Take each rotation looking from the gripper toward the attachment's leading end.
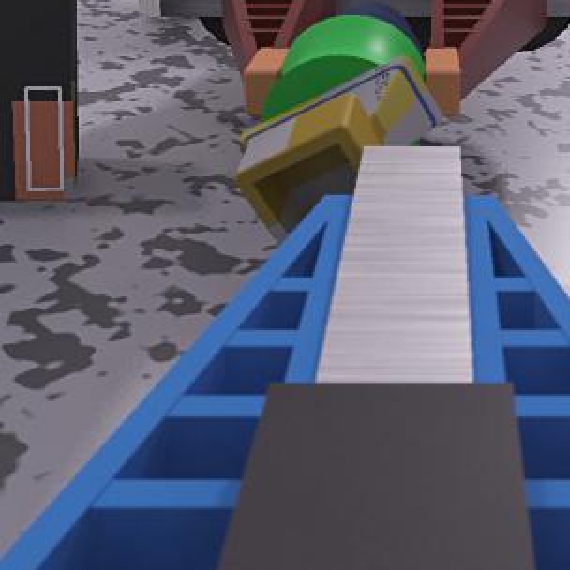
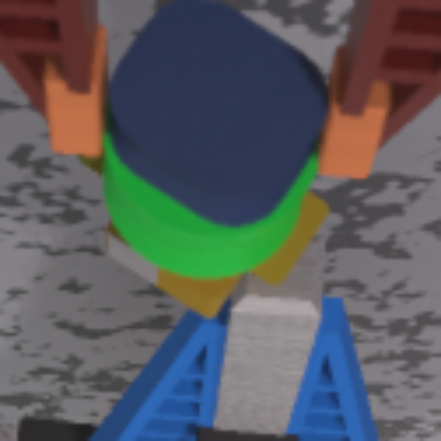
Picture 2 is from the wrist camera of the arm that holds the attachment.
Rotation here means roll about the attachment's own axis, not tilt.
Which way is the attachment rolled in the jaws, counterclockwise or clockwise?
clockwise

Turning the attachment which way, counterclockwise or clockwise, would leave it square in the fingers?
counterclockwise
